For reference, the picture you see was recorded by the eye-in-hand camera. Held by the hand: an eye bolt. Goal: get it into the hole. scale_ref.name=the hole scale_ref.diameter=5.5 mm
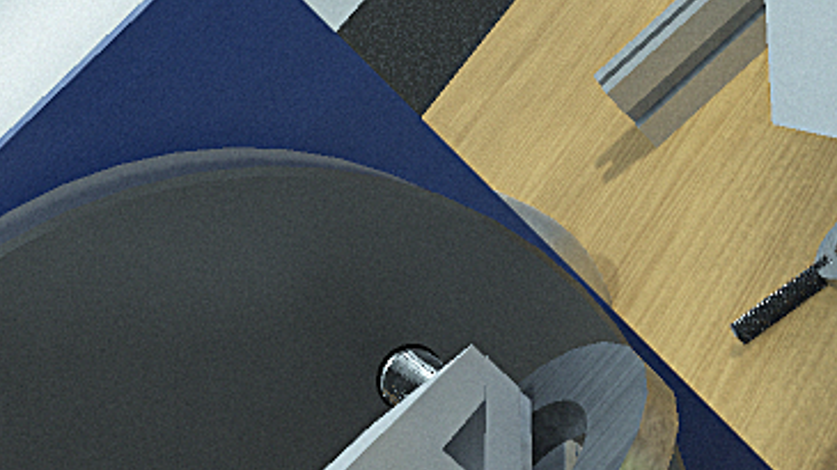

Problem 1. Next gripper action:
It's lined up and straight, so guide it straight in.
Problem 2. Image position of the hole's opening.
(410, 378)
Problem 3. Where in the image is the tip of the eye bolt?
(410, 378)
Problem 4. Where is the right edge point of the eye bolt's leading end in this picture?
(441, 376)
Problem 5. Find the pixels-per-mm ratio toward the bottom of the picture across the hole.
12.7
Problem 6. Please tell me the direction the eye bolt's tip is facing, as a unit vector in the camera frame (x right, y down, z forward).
[-0.36, -0.05, 0.93]
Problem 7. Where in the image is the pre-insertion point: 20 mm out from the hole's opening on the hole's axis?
(486, 447)
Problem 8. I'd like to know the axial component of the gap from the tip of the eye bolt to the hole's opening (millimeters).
0 mm
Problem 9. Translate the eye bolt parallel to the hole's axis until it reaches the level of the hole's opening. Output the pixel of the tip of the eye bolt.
(410, 378)
